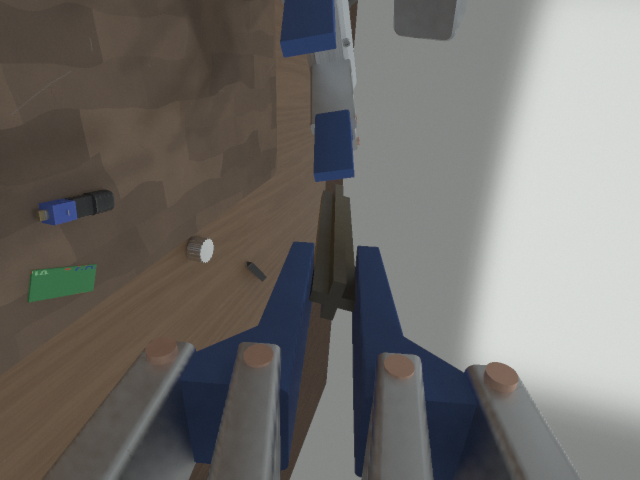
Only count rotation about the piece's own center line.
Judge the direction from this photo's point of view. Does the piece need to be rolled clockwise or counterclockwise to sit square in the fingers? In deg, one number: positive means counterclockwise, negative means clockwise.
13.7

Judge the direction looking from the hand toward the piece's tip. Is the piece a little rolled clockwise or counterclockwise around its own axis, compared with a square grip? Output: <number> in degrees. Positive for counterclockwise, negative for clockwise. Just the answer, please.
-13.7
